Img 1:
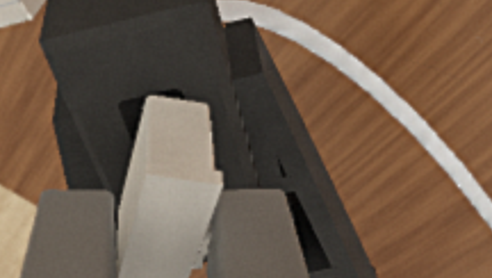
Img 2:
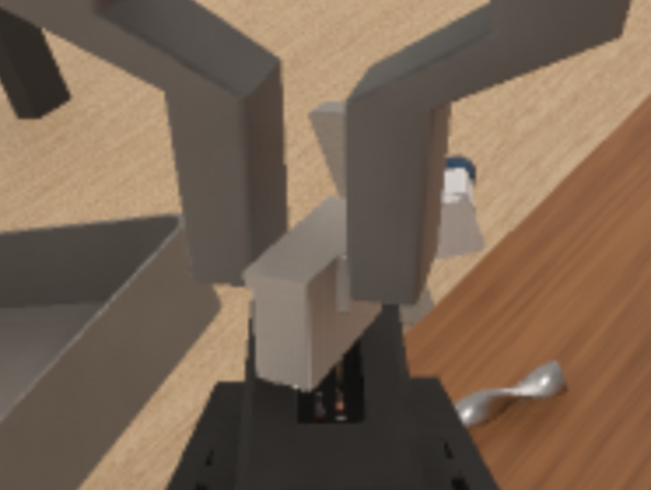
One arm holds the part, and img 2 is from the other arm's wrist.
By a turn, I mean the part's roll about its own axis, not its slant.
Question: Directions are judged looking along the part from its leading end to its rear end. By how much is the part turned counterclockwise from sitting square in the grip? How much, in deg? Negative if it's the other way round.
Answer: +11
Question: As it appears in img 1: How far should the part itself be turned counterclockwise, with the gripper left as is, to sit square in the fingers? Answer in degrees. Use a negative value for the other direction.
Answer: +11
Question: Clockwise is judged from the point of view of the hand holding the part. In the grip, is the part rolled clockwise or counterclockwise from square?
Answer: clockwise
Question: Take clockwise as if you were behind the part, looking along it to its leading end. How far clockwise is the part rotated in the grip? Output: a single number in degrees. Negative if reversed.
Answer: +11
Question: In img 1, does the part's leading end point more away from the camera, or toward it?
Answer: away
